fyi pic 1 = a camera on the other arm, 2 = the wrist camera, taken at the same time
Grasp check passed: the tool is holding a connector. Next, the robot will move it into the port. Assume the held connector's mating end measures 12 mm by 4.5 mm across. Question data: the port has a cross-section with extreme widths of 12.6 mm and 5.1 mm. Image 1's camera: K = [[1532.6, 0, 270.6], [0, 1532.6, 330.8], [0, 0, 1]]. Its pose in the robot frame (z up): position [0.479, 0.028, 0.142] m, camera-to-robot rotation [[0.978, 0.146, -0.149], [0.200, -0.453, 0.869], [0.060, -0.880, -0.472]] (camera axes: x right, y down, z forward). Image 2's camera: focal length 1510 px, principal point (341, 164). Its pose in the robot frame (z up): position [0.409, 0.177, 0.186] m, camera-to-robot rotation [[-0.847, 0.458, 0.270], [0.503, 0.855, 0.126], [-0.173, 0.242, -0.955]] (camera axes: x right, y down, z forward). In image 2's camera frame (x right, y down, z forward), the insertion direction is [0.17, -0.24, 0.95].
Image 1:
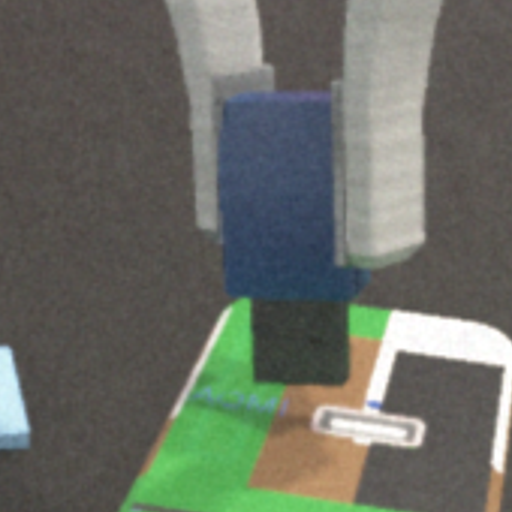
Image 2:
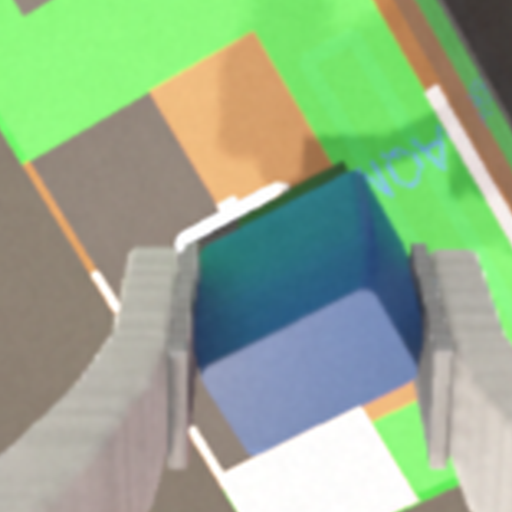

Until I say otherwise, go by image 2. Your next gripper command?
Swing the connector's rear end 13° left and 5° up in the image, pivoting on its tip. Turn it 3° counterclockwise, as seen from its rear end. Shift the connector 7 mm left and 5 mm down in the image. Then slide it straight in.
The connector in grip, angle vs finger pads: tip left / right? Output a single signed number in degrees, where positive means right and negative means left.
0
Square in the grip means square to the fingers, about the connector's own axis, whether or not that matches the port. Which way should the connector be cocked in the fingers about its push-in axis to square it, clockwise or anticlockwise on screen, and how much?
clockwise, 30°
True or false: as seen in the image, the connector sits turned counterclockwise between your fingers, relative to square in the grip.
True
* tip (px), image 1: (302, 380)
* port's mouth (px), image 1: (367, 426)
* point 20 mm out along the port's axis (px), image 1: (382, 288)
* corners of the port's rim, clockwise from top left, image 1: (323, 408), (418, 423), (413, 443), (316, 428)
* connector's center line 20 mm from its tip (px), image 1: (296, 227)
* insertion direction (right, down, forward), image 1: [-0.06, 0.88, 0.47]
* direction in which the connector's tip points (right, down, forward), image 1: [0.04, 0.96, 0.27]
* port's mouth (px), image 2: (245, 237)
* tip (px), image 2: (300, 205)
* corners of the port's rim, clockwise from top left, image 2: (183, 243), (283, 189), (308, 231), (208, 283)
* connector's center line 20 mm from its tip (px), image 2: (305, 287)
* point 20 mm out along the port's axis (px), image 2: (194, 300)
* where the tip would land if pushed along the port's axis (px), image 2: (311, 189)
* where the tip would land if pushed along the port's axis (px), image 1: (299, 419)
